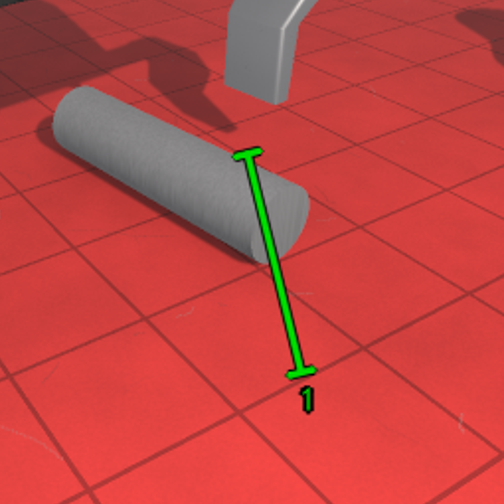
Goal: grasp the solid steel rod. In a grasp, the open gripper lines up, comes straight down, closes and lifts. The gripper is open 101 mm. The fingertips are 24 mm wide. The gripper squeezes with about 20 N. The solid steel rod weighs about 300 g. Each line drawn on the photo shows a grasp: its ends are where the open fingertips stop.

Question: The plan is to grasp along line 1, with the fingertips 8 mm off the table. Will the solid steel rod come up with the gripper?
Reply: No
